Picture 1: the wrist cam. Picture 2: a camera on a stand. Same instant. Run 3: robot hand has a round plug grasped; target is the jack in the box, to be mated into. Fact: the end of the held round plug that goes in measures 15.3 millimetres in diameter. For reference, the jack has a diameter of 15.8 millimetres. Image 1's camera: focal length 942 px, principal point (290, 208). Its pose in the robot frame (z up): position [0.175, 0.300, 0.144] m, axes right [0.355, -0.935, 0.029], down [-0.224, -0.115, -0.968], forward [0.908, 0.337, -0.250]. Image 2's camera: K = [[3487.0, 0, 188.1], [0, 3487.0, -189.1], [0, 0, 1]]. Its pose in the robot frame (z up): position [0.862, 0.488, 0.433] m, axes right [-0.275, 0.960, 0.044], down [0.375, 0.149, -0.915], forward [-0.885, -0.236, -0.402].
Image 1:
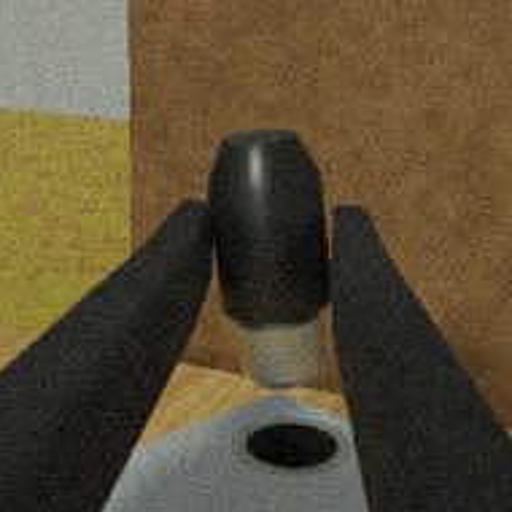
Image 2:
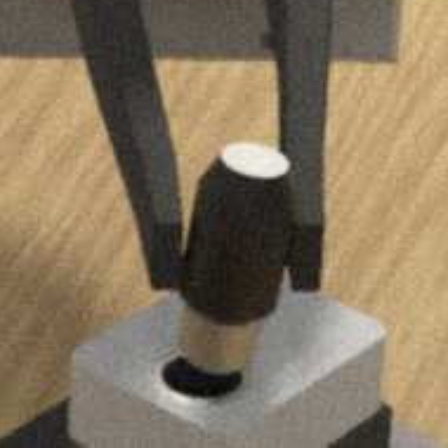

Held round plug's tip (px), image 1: (285, 375)
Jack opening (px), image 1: (291, 444)
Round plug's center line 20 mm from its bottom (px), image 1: (273, 268)
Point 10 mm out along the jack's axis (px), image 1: (293, 390)
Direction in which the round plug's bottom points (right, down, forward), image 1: [0.10, 0.96, 0.26]
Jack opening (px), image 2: (201, 376)
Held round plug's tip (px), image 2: (214, 358)
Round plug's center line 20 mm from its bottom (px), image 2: (233, 266)
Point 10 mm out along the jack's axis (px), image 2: (204, 331)
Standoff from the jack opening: 9.1 mm
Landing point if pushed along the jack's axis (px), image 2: (212, 399)
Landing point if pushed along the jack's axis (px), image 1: (284, 422)

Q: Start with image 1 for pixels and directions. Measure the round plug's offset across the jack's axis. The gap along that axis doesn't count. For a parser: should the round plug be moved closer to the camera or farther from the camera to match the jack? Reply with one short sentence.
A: It should be moved closer to the camera.

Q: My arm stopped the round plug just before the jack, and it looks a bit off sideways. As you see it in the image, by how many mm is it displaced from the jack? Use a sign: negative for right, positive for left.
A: +1.4 mm

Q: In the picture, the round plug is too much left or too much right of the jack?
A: Too much left

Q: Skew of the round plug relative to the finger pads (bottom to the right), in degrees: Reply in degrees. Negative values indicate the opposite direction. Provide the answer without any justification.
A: 7

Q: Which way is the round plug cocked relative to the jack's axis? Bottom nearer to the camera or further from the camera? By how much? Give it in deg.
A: Further, 1°

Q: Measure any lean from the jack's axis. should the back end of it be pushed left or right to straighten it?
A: right

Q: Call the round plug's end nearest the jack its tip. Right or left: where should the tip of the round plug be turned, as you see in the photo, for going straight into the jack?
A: left
